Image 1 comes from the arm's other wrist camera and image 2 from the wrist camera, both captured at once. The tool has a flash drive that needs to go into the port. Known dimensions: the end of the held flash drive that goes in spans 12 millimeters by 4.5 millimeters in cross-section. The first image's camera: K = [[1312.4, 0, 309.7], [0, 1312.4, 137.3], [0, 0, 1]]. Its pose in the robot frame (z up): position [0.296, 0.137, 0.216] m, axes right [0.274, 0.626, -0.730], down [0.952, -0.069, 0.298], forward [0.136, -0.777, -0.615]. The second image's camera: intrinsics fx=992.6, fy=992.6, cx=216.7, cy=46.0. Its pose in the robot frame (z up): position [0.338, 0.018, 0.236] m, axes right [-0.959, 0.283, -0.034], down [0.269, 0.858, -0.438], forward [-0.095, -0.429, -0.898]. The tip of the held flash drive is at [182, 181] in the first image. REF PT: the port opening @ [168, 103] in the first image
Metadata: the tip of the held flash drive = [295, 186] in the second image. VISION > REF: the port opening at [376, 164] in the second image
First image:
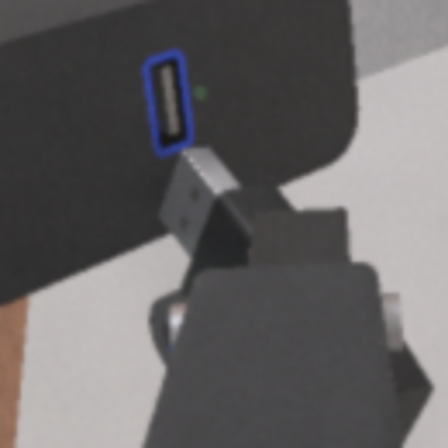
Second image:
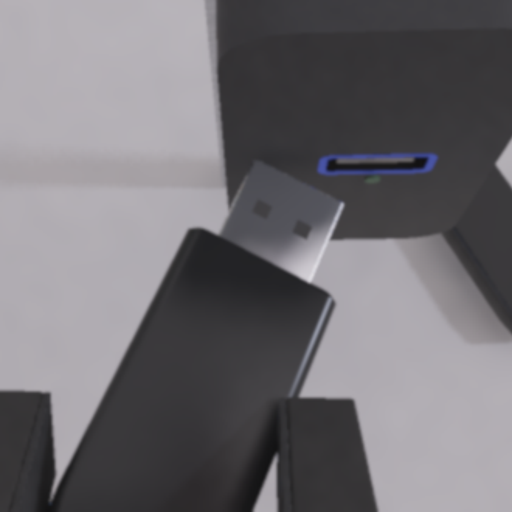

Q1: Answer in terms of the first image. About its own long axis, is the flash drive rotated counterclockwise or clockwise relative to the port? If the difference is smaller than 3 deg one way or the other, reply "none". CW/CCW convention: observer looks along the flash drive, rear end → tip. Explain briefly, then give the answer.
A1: Across its tip, its midline runs from [169, 182] to [196, 179]
Matched to the port, that would run from [168, 185] to [196, 177]
So it's rolled about 11° clockwise
Answer: Clockwise
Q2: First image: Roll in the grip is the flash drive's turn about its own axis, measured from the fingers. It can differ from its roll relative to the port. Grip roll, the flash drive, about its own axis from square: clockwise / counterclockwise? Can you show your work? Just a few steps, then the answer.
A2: Across its tip, its midline runs from [169, 182] to [196, 179]
Square in the fingers, that would run from [168, 185] to [196, 176]
So it's rolled about 12° clockwise
Answer: Clockwise
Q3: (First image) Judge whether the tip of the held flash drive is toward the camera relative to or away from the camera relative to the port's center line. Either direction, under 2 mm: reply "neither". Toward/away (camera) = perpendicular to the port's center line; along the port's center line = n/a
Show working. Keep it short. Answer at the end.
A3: The first image: tip at [182, 181], port at [168, 103]
The second image: tip at [295, 186], port at [376, 164]
Let g be the gap along the axis, d the offset away from the first image's camera, and s the offset downward in the first image
s ≈ 9.7 mm
In the first image it looks 4.9 mm out along the axis: 0.62 g + 0.78 d - 0.03 s = 4.9
In the second image it looks 2.1 mm out along the axis: 0.95 g + 0.25 d - 0.21 s = 2.1
Solving: g = 3.3 mm, d = 4.0 mm
Answer: Away
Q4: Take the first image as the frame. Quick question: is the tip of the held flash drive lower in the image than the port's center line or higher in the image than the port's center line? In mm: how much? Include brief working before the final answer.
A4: Tip at [182, 181], port at [168, 103]
Gap along the axis ≈ 3.3 mm
Pushed straight in, it lands at [168, 175]
Its miss has a component of 69.2 px down in the image
Scale that way ≈ 7.13 px/mm
Offset = 69.2 / 7.13 = 9.7 mm
Answer: Lower, 9.7 mm
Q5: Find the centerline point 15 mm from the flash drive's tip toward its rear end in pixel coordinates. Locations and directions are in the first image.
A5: [237, 252]
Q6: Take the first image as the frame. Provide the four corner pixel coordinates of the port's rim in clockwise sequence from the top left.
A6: [148, 65], [177, 55], [188, 140], [160, 150]
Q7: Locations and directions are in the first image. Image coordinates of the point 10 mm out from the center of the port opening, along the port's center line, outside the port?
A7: [213, 116]
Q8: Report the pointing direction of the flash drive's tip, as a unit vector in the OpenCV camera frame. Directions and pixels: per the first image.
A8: [-0.54, -0.61, 0.58]
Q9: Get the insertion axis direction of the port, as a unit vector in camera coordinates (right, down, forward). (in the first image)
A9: [-0.68, -0.19, 0.71]
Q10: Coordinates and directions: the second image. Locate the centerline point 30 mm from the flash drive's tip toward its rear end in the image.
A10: [190, 417]
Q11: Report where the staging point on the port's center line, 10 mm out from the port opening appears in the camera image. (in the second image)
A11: [383, 242]
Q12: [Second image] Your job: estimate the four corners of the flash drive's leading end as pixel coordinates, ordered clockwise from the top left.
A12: [255, 157], [344, 202], [334, 215], [248, 171]
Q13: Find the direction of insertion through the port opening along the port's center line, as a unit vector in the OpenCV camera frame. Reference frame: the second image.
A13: [-0.01, -0.90, 0.44]
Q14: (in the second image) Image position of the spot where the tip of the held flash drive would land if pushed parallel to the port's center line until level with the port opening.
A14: [294, 161]
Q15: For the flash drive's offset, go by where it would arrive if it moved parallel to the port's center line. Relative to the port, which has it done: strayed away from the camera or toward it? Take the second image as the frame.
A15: toward
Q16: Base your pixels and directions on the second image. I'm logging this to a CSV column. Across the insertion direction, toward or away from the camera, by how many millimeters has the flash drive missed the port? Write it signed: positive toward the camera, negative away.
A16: 2.7
